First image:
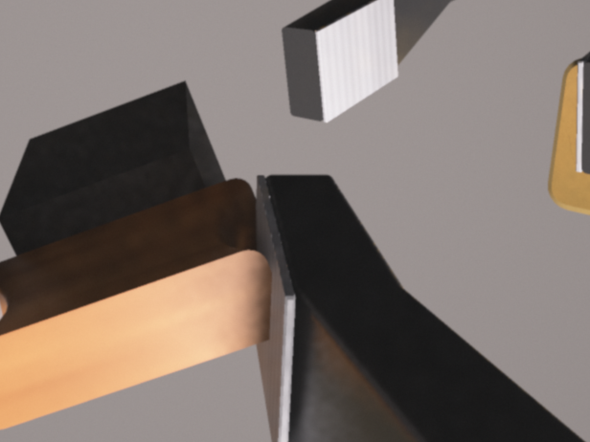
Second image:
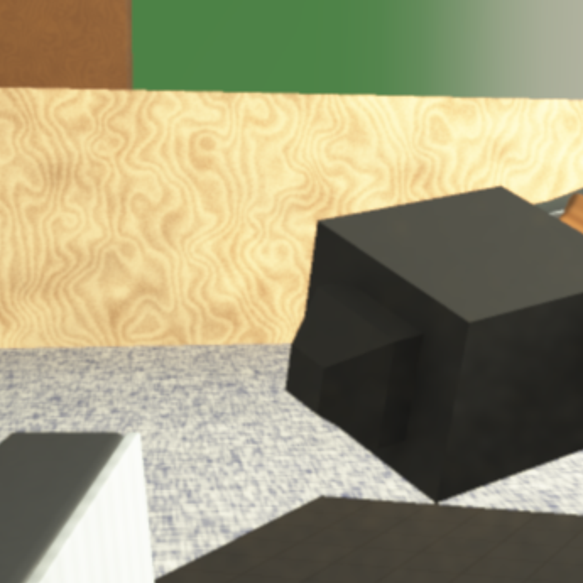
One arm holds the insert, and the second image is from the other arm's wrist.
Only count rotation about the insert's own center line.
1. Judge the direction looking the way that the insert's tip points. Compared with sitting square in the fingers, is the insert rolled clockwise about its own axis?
no
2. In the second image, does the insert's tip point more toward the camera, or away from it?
toward
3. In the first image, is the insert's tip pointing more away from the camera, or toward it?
away
